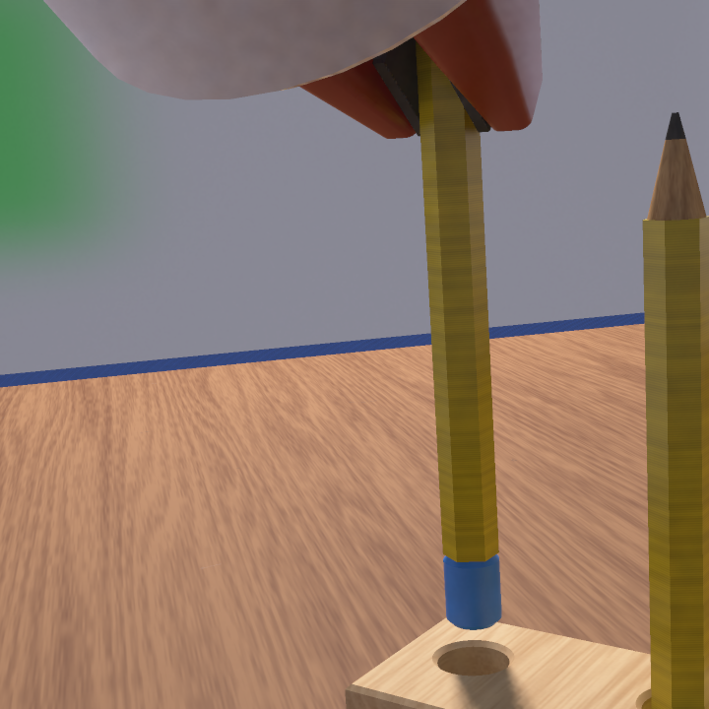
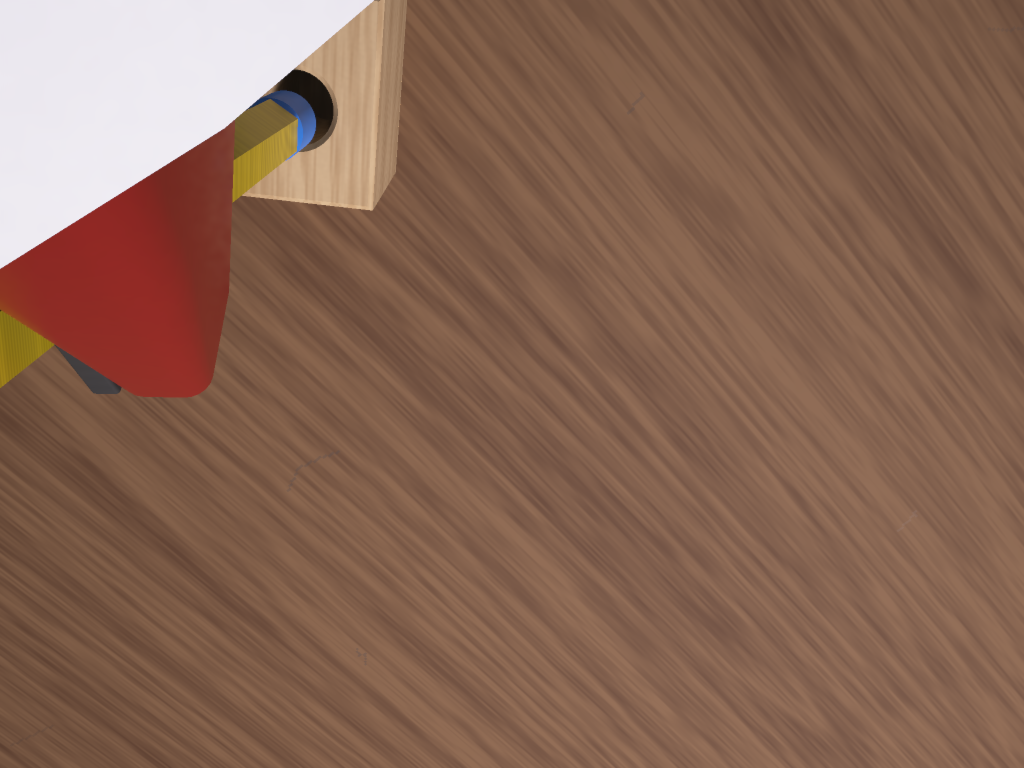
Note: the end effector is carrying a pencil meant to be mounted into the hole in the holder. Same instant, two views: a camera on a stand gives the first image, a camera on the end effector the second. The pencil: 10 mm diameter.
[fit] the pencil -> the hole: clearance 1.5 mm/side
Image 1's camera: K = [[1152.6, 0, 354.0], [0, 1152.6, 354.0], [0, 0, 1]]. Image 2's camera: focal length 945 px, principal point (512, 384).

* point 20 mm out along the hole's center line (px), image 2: (267, 125)
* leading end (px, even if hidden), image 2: (287, 120)
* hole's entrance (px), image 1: (473, 657)
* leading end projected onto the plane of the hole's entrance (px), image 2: (295, 115)
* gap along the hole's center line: 6 mm
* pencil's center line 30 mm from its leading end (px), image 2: (240, 149)
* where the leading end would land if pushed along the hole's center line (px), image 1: (475, 654)
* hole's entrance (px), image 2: (295, 108)
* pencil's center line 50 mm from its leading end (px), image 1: (460, 347)
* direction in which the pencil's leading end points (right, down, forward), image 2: [0.00, -0.39, 0.92]
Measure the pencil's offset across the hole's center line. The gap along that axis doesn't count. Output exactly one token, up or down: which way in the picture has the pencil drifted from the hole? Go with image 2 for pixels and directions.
down
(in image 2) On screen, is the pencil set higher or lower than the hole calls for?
lower
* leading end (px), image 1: (474, 620)
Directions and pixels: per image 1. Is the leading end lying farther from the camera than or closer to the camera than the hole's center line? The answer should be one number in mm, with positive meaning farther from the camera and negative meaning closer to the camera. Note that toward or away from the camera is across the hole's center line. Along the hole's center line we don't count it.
1
